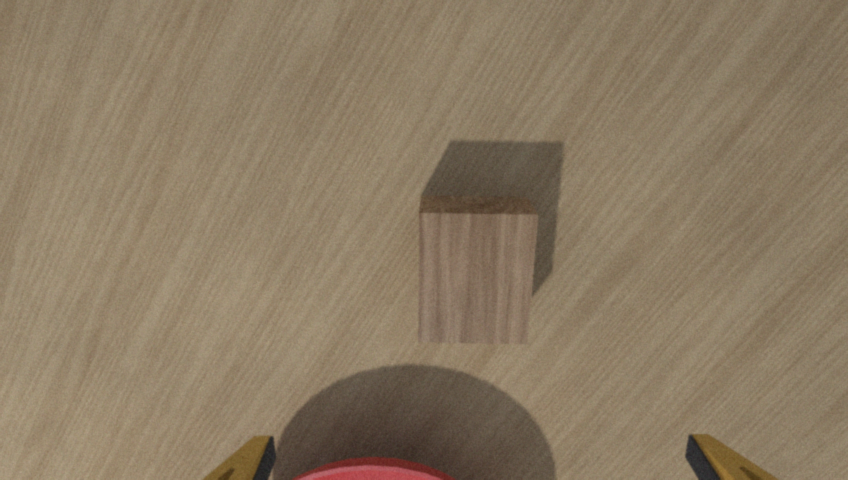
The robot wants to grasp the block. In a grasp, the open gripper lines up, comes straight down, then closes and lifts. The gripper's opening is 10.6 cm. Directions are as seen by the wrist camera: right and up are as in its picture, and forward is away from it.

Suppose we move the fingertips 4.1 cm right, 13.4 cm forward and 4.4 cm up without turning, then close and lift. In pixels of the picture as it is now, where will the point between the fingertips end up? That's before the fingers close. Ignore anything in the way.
(533, 258)

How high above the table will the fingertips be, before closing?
1.1 cm

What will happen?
A finger hits the block on the way in.

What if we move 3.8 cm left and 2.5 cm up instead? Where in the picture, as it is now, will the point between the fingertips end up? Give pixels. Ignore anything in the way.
(330, 347)

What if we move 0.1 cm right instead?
(481, 446)

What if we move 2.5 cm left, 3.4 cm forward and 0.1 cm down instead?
(391, 410)

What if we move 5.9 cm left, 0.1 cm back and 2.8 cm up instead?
(250, 339)
